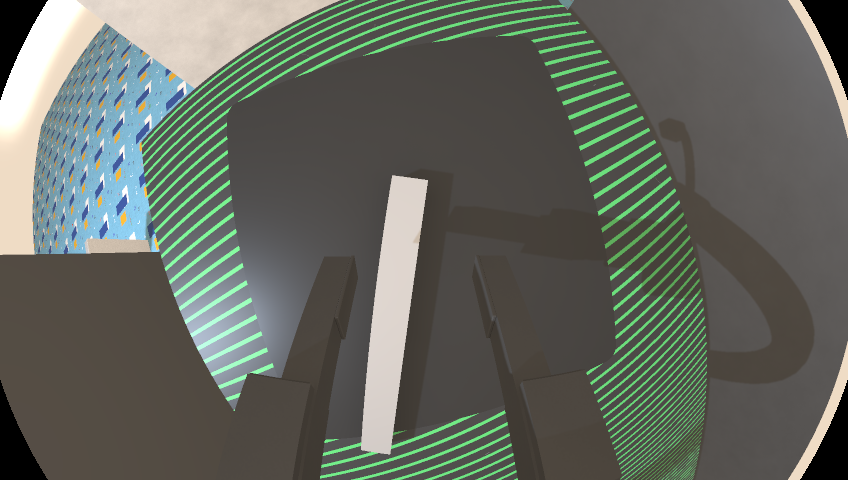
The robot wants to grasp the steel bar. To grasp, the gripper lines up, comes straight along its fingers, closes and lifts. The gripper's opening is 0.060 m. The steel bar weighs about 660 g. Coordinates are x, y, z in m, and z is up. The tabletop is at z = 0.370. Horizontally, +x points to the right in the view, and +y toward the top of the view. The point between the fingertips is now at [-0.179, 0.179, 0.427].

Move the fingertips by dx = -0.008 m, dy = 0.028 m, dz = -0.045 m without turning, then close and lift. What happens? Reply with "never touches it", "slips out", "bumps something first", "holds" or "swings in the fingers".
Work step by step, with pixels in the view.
Open fingertips: [358, 220] and [447, 219]
Their height above the table: 0.012 m
Way in: clear.
The fingers overlap it by 0.011 m from their tips.
Width at the pads: 0.026 m
Once gripped, the pads press on it about 10° from head-on.
Weight: about 660 g
Center of mass: [389, 333]
That's more twist than the pads can resist.
Answer: swings in the fingers

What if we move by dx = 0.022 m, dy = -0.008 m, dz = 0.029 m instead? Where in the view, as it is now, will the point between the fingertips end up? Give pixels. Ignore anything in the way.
[468, 292]

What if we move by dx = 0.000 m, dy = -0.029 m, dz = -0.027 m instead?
[415, 309]

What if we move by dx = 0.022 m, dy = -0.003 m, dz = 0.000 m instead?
[458, 272]

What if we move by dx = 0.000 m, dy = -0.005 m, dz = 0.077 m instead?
[415, 313]

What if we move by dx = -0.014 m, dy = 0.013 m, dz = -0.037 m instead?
[393, 242]

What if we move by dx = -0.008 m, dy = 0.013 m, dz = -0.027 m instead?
[401, 241]
